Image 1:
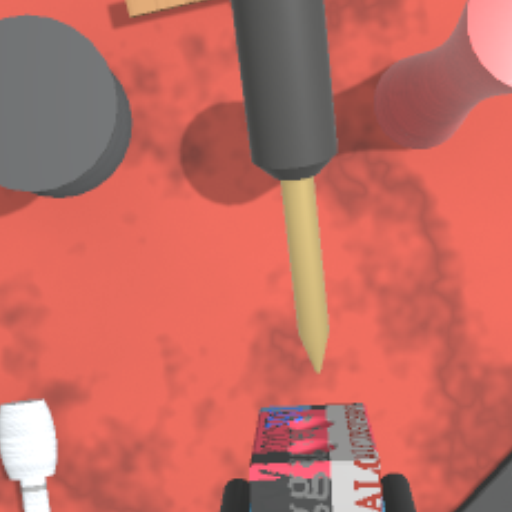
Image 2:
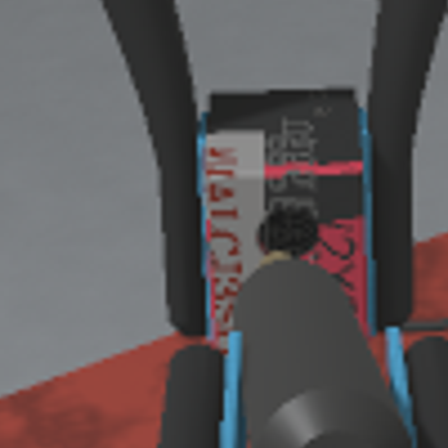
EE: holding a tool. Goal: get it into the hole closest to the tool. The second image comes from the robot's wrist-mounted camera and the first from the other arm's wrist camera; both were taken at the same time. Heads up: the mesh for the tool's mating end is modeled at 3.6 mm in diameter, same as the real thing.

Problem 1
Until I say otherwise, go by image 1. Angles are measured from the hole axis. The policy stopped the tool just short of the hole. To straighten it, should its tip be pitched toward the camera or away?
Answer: Its tip should be pitched toward the camera.

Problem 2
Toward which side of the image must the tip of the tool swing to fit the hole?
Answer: Left

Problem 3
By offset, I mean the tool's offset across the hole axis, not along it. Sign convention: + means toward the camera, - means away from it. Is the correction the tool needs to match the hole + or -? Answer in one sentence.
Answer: The correction is -.

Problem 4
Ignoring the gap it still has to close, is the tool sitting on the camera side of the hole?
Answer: Yes

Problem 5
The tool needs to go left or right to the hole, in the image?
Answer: Left
